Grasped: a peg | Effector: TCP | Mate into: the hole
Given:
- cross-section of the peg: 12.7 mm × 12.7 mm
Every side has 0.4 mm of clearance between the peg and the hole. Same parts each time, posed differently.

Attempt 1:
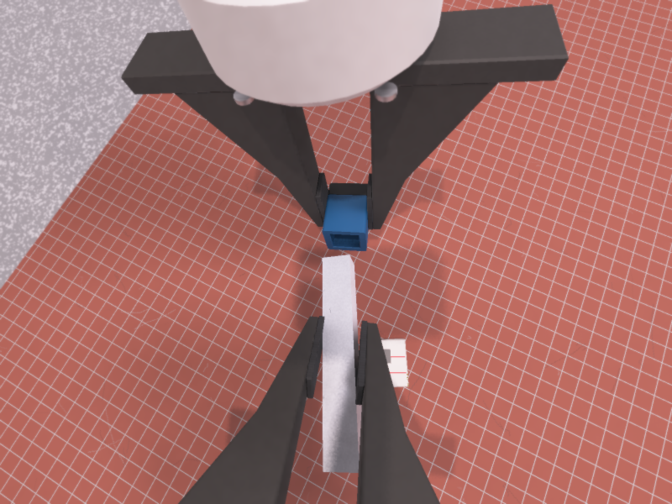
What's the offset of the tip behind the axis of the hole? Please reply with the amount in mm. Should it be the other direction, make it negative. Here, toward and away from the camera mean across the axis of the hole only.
+1.2
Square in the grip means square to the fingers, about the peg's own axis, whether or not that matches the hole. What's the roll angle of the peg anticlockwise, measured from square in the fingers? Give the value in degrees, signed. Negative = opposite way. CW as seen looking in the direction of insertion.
+10.9
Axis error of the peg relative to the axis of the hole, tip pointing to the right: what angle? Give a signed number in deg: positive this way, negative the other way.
-8.0
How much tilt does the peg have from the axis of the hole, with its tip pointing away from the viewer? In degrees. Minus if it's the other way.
+1.4
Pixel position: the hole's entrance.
(345, 241)
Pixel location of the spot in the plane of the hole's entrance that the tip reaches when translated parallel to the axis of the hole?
(341, 242)

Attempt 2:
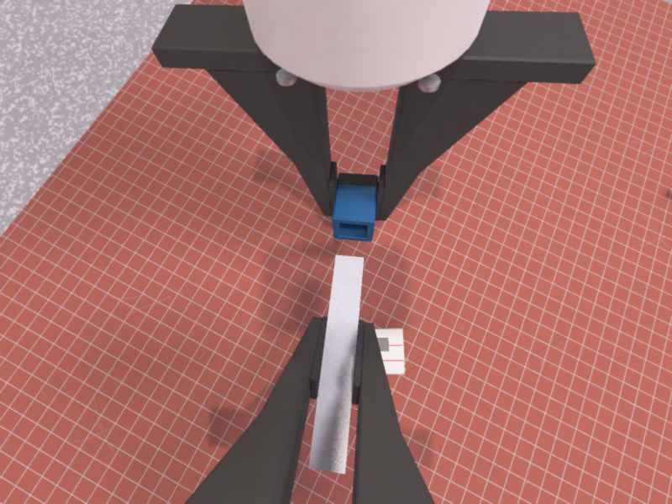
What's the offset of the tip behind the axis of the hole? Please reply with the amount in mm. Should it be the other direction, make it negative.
0.0
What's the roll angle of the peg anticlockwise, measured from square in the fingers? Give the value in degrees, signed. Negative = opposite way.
0.0
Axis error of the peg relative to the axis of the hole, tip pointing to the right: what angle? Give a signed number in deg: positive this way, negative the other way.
0.0
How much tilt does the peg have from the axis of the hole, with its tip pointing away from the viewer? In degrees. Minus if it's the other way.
0.0
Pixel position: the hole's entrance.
(353, 231)
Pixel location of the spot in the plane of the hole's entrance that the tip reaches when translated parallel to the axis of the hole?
(353, 231)

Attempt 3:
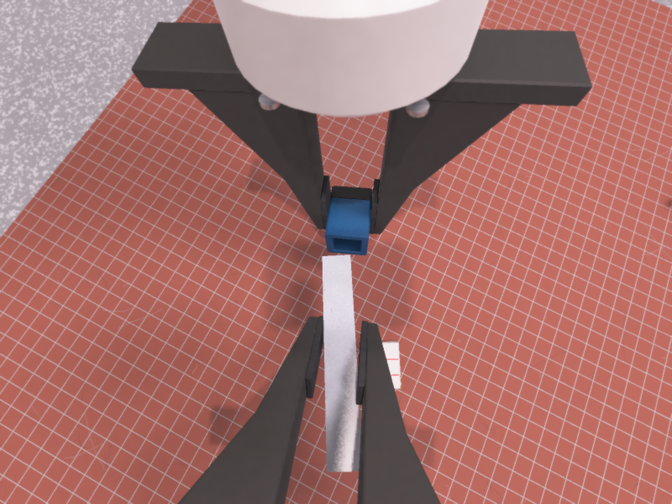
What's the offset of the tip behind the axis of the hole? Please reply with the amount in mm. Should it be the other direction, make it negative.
-0.3
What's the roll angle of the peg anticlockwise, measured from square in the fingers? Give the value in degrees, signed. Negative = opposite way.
-0.1
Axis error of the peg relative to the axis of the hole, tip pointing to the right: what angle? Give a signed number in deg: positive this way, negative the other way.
-8.9
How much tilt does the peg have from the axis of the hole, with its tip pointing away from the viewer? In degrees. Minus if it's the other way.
-0.1
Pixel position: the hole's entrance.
(346, 245)
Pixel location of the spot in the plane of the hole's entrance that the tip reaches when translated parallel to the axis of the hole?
(338, 244)

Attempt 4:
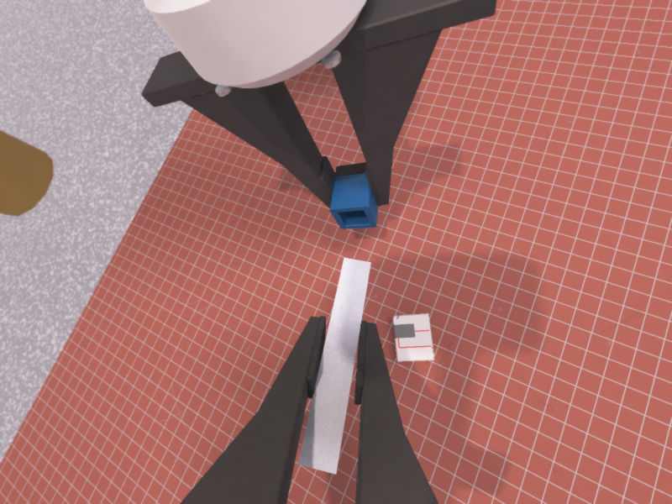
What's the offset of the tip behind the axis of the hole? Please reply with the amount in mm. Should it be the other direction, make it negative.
+2.6
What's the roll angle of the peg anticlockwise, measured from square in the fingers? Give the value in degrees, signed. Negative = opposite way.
-0.5
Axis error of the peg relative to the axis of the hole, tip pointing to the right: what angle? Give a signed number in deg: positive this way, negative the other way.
+4.9
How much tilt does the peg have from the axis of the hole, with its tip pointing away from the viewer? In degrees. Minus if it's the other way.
+9.3
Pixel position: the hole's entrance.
(353, 218)
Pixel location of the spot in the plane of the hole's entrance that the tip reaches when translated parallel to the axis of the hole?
(361, 222)
